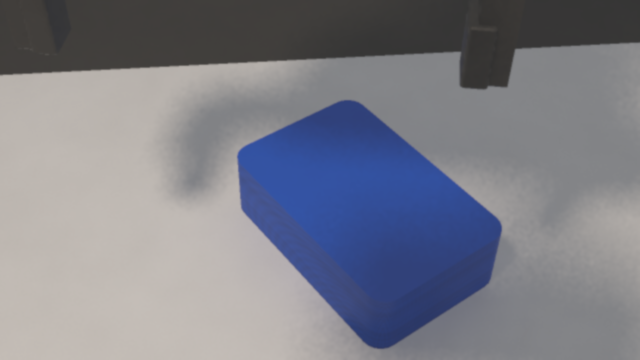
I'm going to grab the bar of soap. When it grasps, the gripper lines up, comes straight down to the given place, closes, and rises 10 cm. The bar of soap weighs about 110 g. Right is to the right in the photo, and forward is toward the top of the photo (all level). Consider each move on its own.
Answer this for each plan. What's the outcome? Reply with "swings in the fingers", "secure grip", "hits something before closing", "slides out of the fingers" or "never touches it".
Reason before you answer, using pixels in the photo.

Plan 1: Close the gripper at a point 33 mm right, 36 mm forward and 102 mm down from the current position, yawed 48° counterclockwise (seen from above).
Open fingertips: [249, 291] and [457, 156]
Their height above the table: 11 mm
Way in: clear.
The fingers overlap it by 16 mm from their tips.
Width at the pads: 58 mm
Once gripped, the pads press on it about 5° from head-on.
Weight: about 110 g
Center of mass: [363, 214], 1 mm horizontally from the middle of where it's gripped
The pads can hold that.
Answer: secure grip

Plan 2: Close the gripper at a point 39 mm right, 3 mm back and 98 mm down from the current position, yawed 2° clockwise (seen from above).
Open fingertips: [231, 275] and [541, 313]
Their height above the table: 15 mm
Way in: clear.
The fingers overlap it by 12 mm from their tips.
They meet a corner or a slope.
That's too steep for friction to hold.
Answer: slides out of the fingers

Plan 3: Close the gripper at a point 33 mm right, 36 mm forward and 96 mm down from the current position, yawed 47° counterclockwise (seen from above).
Open fingertips: [249, 280] and [460, 145]
Their height above the table: 17 mm
Way in: clear.
The fingers overlap it by 10 mm from their tips.
Width at the pads: 58 mm
Once gripped, the pads press on it head-on.
Weight: about 110 g
Center of mass: [363, 214], 0 mm horizontally from the middle of where it's gripped
The pads can hold that.
Answer: secure grip
